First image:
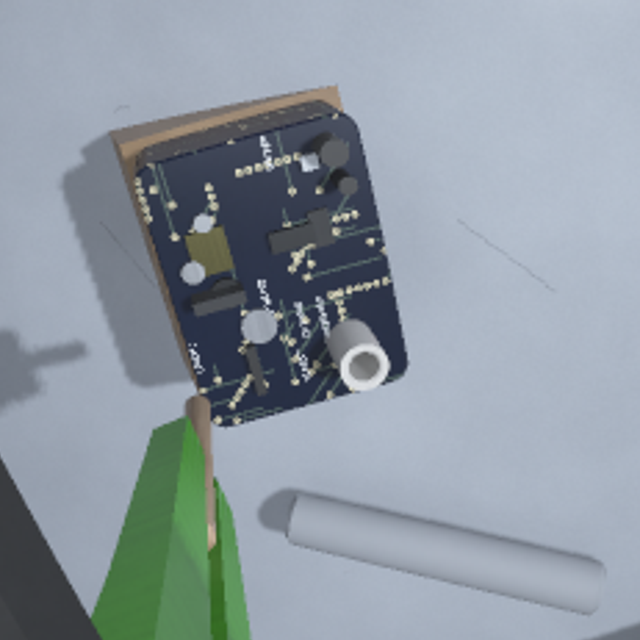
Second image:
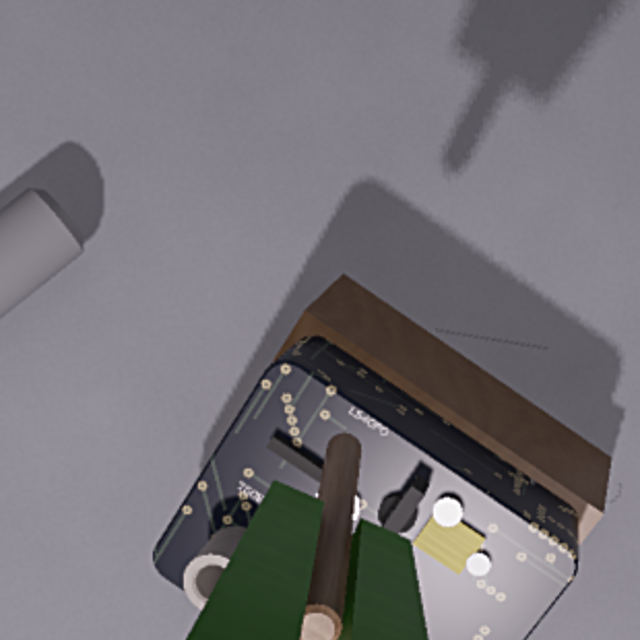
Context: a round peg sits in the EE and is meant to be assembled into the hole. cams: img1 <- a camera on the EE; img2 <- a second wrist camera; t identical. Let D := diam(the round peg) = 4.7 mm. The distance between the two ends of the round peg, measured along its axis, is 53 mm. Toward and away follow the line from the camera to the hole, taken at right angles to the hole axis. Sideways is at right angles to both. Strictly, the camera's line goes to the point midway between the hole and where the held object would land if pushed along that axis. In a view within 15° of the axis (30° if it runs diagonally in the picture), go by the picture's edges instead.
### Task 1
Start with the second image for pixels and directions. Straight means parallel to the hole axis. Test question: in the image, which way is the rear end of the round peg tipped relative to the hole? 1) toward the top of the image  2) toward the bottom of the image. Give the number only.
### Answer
2

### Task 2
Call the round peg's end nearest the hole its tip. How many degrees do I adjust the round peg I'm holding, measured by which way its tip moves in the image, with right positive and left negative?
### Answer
7.6°

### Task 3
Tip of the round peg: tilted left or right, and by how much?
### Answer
Left by 7.6°

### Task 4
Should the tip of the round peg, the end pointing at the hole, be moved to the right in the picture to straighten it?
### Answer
Yes

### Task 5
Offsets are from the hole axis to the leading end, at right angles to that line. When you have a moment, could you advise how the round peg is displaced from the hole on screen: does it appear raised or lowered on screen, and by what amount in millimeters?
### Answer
Raised, 23.9 mm

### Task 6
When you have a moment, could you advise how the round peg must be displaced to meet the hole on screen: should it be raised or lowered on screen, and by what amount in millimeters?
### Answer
Lowered, 23.9 mm

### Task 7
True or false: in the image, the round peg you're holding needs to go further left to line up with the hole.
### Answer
True

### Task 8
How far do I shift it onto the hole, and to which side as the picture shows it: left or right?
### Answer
21.6 mm to the left

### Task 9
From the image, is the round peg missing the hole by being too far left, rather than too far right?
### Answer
No
